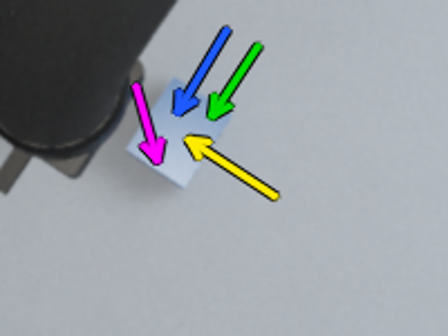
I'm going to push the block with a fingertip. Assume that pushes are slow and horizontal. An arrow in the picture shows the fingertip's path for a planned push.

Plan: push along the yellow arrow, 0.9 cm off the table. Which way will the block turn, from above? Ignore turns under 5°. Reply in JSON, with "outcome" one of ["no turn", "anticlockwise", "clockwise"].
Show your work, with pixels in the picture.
The push goes from (275, 196) to (188, 139).
In the picture, it goes mostly left.
The center of mass is at (179, 133).
The push's line passes through the center of mass.
Pushing left, through the center of mass, slides it with almost no turn.
Answer: {"outcome": "no turn"}
